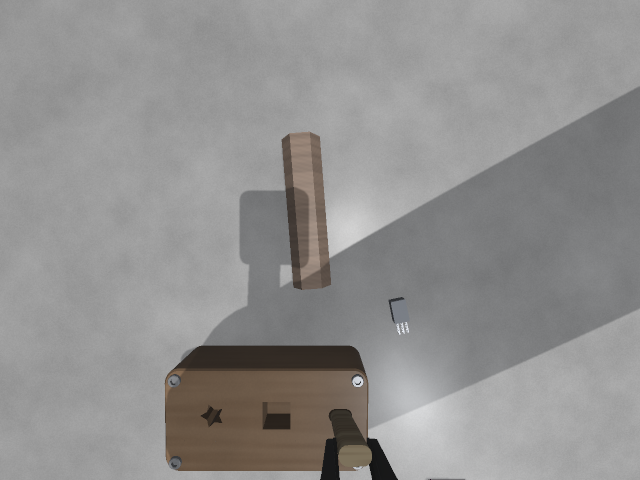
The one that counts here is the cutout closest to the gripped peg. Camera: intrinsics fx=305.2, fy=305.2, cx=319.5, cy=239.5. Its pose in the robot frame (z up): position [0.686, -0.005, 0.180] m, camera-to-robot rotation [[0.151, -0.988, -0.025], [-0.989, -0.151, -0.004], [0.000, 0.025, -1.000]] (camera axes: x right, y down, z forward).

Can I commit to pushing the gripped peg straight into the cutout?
No. Tilt the gripped peg's tail end 3° to the left and 21° away from the viewer, pivoting on its tip. Then guide it straight in.
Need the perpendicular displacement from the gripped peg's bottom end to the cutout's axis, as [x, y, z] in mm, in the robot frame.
[-0.4, 0.0, 0.0]
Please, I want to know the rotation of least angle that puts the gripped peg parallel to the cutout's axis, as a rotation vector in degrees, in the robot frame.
[3, -22, 0]
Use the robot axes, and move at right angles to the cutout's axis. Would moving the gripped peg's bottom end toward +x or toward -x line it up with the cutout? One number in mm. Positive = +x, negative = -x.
-0.4
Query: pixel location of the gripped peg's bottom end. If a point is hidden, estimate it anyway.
(340, 416)
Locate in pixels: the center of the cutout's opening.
(340, 415)
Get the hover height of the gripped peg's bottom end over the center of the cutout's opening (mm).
1.2 mm
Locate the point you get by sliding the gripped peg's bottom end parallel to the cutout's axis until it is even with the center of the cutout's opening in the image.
(340, 415)
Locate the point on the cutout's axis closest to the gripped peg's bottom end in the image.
(340, 417)
